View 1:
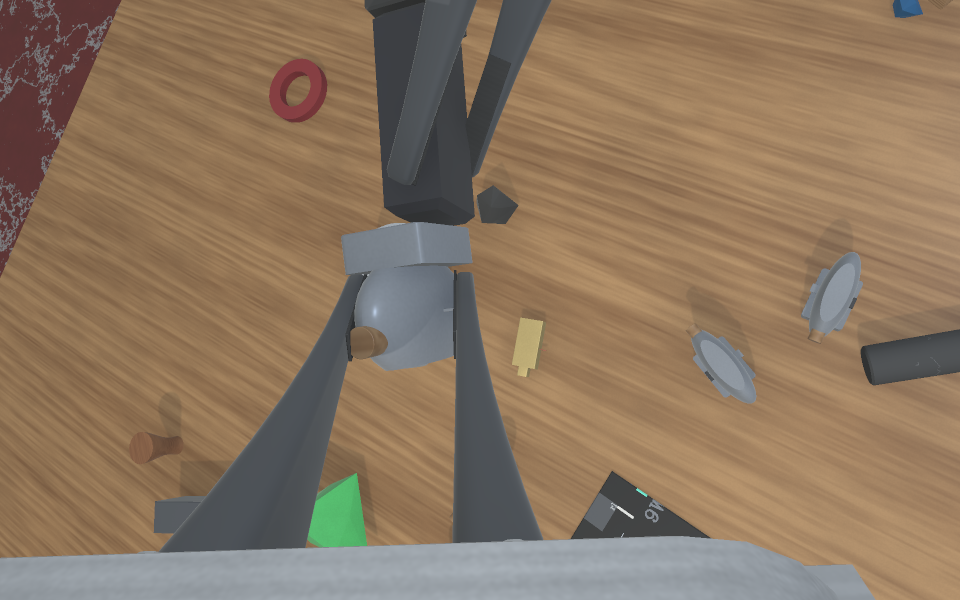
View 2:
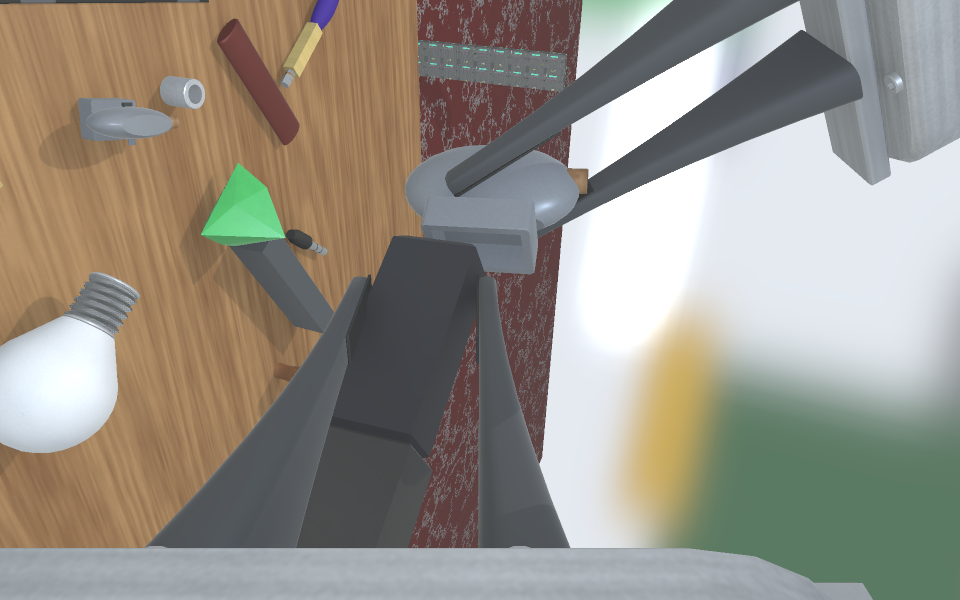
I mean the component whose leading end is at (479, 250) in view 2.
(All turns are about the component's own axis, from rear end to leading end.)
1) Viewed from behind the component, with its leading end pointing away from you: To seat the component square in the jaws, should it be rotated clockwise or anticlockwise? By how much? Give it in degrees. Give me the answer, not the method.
24° clockwise
